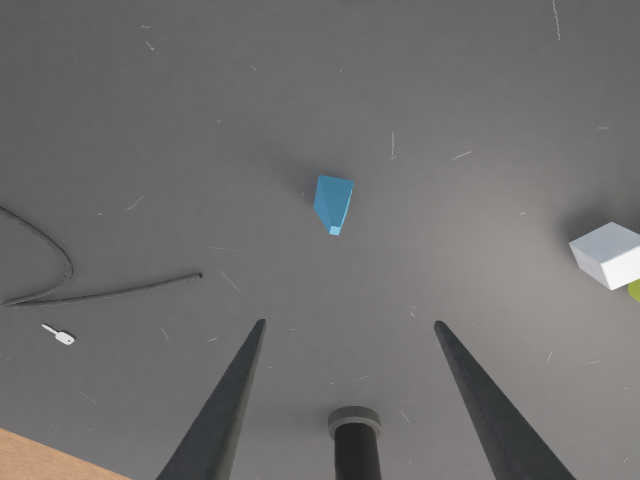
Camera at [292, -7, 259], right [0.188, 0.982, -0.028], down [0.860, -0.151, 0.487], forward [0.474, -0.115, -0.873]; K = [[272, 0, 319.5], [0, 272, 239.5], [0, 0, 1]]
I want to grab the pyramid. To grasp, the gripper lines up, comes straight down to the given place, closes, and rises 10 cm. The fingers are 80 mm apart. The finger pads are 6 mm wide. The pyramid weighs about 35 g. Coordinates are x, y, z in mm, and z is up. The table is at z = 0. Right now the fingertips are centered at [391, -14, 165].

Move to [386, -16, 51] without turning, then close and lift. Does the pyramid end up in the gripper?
Yes.

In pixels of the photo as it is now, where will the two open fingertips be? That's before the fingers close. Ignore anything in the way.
[289, 217] and [385, 217]

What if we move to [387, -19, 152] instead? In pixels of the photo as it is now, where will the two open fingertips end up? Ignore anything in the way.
[260, 299] and [416, 300]

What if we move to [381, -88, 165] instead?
[117, 325] and [277, 327]
